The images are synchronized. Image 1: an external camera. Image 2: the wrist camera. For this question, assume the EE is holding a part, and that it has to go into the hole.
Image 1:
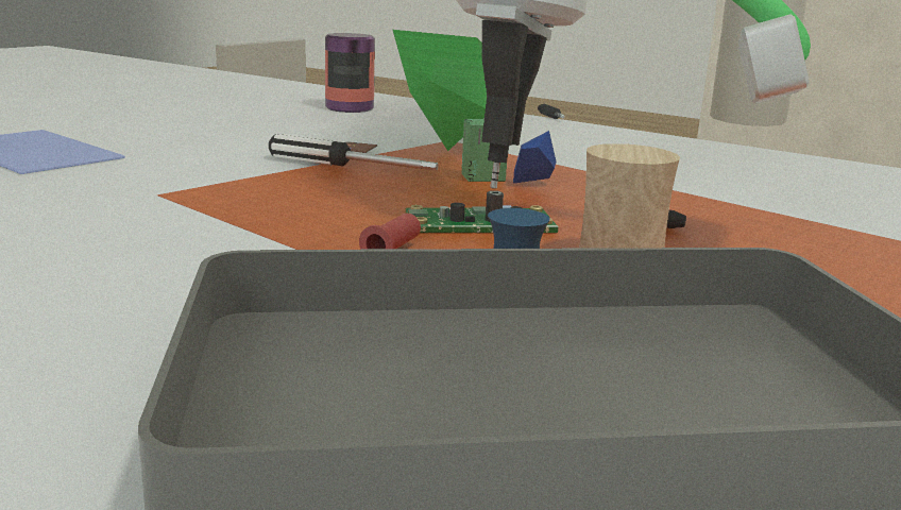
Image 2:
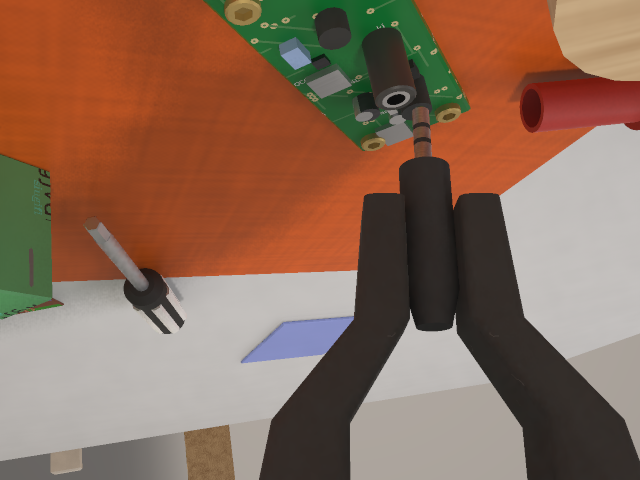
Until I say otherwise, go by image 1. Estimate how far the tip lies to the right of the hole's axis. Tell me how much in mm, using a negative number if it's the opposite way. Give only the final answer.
-1.0

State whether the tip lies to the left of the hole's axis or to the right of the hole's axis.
left

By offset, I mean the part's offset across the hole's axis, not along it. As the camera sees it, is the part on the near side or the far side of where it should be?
the near side

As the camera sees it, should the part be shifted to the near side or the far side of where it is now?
the far side

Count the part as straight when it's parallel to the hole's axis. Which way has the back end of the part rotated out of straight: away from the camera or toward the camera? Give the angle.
Away from the camera, 9°
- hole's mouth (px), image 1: (495, 192)
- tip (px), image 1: (493, 188)
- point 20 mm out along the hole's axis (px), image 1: (497, 154)
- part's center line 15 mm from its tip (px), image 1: (497, 159)
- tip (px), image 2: (420, 109)
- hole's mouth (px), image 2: (396, 99)
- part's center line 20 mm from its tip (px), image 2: (425, 196)
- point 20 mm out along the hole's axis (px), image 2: (417, 184)
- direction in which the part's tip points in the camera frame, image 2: [0.00, -0.93, 0.38]
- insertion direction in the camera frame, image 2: [-0.17, -0.92, 0.34]
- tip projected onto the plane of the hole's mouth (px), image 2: (416, 96)
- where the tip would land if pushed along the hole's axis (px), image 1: (493, 194)

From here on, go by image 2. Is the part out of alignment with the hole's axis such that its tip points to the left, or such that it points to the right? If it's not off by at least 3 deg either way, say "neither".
right
